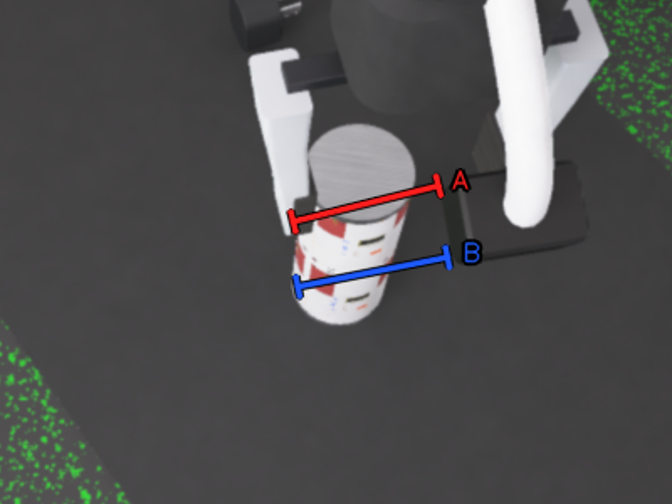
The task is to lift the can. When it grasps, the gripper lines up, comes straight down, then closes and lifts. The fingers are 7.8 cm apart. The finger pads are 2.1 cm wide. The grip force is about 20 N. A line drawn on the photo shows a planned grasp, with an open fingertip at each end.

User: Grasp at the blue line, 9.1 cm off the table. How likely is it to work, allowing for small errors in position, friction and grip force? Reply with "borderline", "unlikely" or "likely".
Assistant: unlikely
